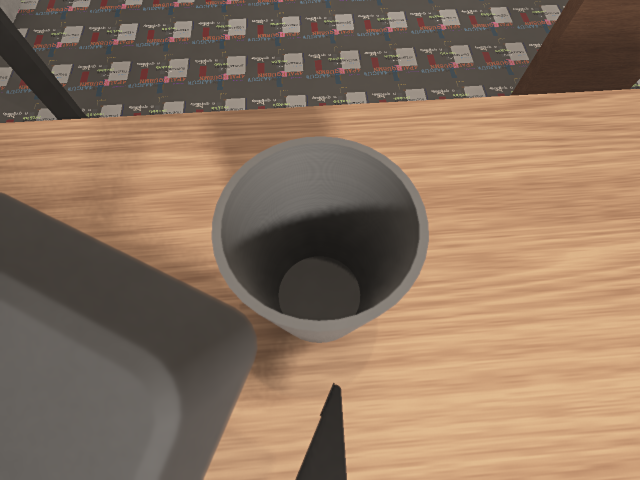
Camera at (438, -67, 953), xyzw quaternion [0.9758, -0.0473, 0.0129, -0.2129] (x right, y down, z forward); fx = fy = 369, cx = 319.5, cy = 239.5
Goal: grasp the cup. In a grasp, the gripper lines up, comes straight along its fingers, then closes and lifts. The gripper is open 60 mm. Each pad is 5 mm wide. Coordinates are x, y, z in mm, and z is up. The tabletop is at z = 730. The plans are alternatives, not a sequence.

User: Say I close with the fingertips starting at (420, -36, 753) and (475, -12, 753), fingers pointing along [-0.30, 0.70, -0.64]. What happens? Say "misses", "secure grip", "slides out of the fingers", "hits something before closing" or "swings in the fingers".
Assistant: hits something before closing

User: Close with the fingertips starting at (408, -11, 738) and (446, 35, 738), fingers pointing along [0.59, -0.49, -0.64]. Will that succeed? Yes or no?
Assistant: No
